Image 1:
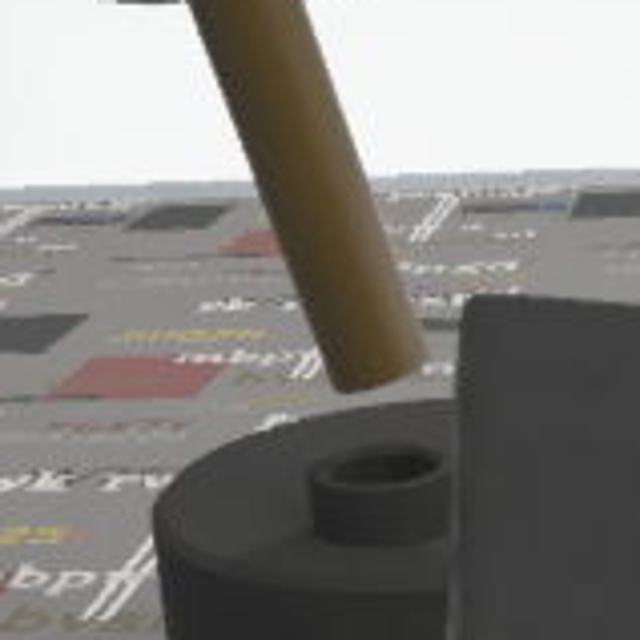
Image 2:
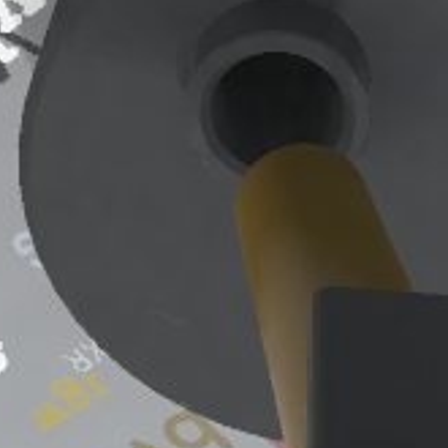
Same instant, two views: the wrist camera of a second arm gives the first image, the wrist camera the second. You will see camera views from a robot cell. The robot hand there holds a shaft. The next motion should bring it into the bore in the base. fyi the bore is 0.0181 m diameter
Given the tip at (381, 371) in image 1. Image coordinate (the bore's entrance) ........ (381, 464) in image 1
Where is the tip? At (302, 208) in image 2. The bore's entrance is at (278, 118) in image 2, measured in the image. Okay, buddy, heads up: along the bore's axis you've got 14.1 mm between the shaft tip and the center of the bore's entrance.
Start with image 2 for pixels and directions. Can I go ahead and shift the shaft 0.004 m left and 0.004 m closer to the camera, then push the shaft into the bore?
Not yet. Swing the shaft's back end 8 degrees left and 12 degrees farther from the camera, pivoting on its tip. Then make that move, and push it straight in.
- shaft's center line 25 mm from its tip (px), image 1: (329, 228)
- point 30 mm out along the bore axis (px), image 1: (365, 284)
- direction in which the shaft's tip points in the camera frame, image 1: [0.30, 0.87, 0.39]
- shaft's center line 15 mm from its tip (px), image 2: (317, 255)
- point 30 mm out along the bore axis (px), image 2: (269, 250)
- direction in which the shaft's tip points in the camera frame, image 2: [-0.17, -0.48, 0.86]
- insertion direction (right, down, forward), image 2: [-0.03, -0.65, 0.76]
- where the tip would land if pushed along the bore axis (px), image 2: (304, 149)
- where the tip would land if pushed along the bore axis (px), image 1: (389, 453)
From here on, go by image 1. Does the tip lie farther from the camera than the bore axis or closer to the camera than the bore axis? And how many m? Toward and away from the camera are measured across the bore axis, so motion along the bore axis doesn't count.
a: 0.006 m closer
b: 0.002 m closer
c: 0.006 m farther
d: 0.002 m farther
c
